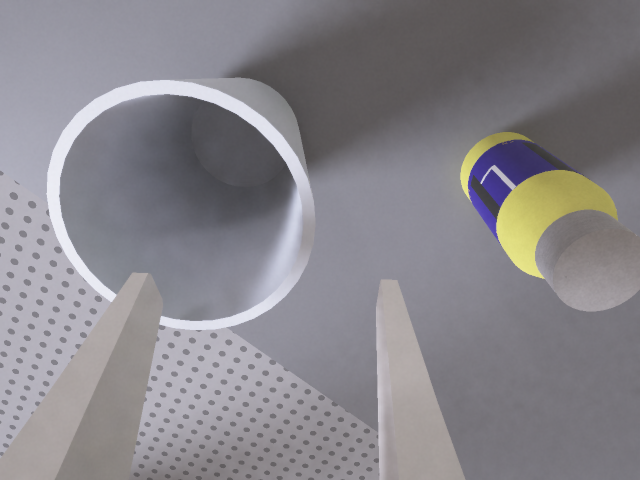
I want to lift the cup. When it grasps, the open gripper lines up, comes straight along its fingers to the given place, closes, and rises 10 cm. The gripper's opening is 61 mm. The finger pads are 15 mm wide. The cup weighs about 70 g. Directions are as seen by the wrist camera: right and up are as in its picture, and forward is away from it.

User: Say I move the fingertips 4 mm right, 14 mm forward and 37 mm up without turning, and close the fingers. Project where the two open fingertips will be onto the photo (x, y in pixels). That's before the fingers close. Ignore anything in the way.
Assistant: [183, 161] and [384, 166]

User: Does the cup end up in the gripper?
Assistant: Yes

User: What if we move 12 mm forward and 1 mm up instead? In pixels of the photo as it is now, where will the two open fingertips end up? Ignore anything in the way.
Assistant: [169, 279] and [373, 284]

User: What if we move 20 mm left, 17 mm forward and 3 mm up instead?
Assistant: [109, 272] and [305, 278]

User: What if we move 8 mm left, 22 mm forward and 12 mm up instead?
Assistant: [155, 241] and [345, 246]

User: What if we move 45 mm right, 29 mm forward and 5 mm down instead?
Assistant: [319, 294] and [502, 299]
